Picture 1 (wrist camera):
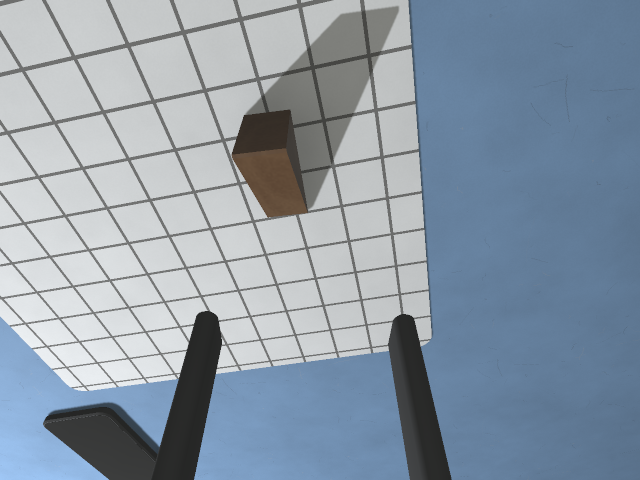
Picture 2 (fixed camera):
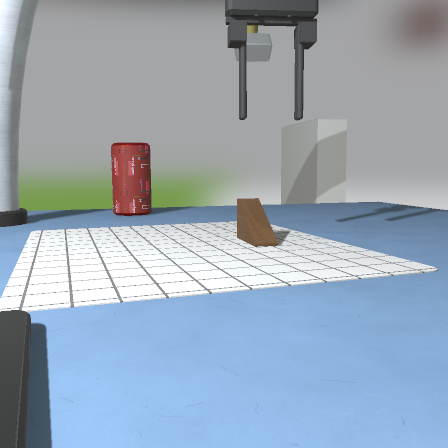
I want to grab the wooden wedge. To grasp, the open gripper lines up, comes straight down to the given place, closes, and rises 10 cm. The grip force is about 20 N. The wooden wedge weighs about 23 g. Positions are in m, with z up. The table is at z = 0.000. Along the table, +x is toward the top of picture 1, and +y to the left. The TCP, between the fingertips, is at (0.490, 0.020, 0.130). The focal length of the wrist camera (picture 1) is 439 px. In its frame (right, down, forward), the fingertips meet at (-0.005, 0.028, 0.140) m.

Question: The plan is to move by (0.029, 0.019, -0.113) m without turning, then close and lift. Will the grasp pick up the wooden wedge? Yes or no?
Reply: No

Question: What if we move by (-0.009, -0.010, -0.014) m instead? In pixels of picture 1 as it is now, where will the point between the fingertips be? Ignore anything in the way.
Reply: (334, 315)

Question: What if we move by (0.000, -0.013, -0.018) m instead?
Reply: (343, 287)
